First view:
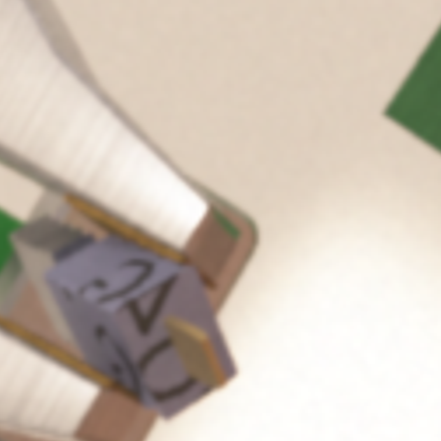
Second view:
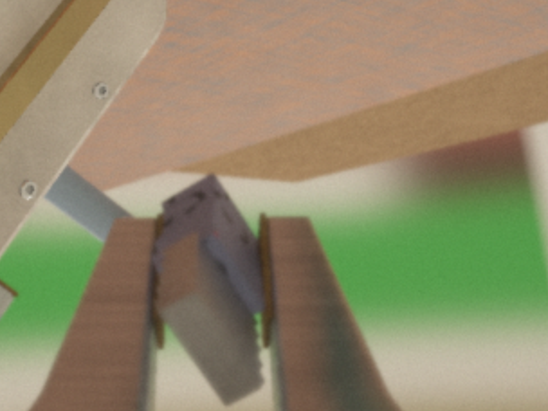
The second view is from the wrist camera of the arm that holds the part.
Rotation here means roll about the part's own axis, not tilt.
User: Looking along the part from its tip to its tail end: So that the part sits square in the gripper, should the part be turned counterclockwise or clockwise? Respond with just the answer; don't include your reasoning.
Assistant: Counterclockwise

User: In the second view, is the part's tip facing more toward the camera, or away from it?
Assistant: Away

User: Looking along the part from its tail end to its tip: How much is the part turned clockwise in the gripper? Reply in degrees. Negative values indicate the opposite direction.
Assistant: -31
